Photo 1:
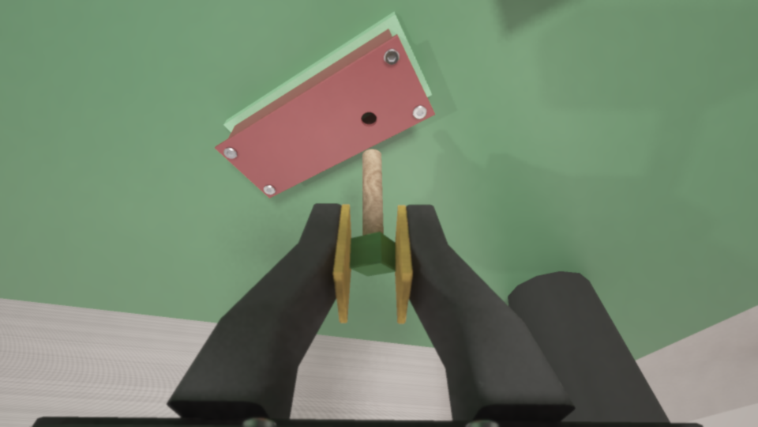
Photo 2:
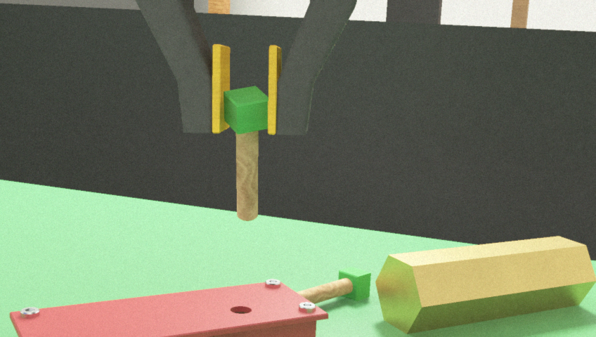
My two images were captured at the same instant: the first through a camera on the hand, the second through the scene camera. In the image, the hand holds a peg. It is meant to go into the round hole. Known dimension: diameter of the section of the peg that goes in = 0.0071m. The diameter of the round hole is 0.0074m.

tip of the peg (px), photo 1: [371, 154]
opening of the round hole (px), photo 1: [369, 119]
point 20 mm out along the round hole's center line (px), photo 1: [369, 143]
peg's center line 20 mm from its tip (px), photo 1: [372, 200]
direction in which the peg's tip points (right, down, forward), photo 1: [-0.02, -0.90, 0.43]
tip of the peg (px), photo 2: [247, 216]
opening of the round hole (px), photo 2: [241, 309]
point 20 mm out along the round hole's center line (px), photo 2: [243, 253]
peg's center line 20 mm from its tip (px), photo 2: [247, 164]
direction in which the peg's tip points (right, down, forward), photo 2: [-0.03, 0.87, 0.49]
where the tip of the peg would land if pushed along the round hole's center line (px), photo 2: [243, 306]
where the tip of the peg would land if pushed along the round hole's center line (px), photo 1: [370, 112]
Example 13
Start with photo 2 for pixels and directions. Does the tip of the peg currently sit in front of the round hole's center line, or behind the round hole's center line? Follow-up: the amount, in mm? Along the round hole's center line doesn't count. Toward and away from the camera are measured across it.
3 mm behind
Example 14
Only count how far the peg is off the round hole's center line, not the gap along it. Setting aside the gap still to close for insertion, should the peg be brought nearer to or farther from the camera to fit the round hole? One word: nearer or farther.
nearer
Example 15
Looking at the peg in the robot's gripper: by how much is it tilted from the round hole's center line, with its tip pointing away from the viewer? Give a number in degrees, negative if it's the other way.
19
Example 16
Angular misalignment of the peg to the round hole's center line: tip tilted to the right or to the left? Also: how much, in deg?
2 degrees right
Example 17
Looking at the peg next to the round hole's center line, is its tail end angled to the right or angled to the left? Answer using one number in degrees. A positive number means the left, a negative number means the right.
2
